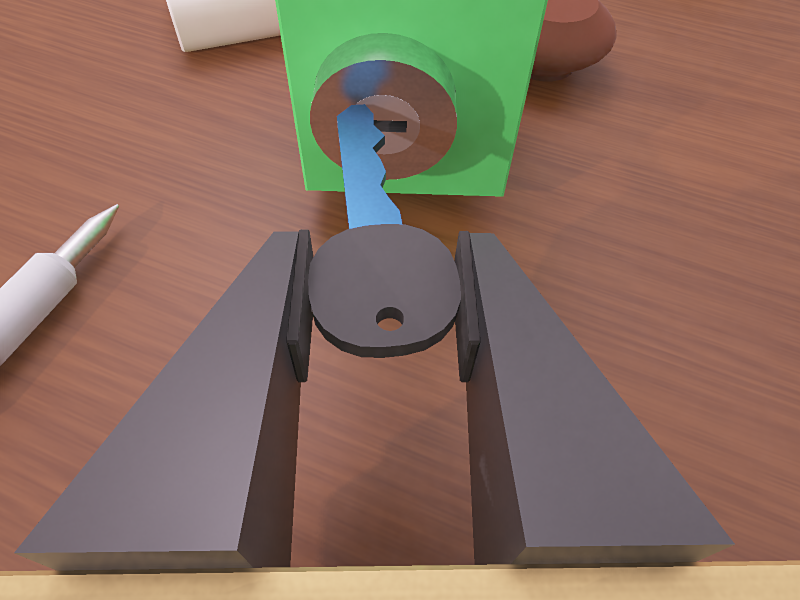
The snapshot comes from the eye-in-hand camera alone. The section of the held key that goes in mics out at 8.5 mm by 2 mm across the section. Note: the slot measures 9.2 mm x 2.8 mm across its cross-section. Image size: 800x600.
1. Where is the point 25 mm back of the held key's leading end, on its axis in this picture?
(372, 204)
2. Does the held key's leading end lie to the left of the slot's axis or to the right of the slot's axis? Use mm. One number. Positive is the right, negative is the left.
-5.1
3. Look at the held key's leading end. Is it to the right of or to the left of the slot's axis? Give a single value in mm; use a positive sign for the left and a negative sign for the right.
5.1
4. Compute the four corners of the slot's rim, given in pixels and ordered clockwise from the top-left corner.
(360, 119), (406, 121), (406, 132), (360, 130)
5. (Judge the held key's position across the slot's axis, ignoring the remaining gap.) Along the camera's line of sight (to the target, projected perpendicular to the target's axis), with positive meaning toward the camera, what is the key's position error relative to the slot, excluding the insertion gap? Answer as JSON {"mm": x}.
{"mm": 4.4}
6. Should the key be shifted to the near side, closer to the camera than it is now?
No
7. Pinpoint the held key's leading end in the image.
(358, 109)
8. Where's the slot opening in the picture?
(383, 126)
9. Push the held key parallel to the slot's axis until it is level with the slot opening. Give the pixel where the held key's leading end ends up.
(358, 104)
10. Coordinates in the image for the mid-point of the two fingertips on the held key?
(384, 253)
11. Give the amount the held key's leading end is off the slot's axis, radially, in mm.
6.8 mm
